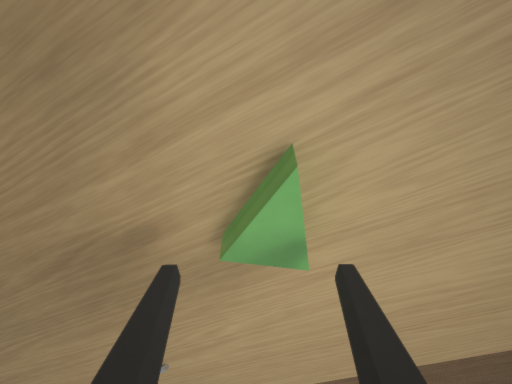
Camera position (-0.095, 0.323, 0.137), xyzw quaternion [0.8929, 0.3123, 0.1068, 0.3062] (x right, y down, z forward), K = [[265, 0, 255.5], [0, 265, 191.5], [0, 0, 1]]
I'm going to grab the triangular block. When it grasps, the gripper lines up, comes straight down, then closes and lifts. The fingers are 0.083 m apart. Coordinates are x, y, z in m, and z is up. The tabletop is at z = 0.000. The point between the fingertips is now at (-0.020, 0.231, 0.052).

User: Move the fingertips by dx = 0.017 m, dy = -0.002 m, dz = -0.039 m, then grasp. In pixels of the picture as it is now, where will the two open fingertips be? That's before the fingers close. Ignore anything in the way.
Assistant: (212, 233) and (336, 232)

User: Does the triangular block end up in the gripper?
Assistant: Yes.
